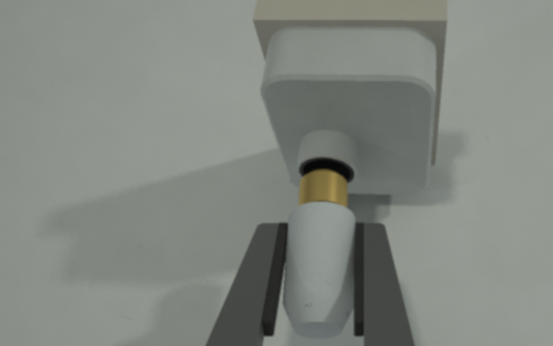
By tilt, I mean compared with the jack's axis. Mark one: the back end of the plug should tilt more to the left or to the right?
left

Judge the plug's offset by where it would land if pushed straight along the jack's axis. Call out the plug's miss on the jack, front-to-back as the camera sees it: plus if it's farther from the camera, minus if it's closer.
-4.1 mm

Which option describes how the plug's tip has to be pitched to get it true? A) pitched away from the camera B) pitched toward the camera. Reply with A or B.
B

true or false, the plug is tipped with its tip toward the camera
false

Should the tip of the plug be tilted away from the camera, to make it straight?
No

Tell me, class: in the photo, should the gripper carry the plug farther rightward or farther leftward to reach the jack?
It should carry it farther rightward.
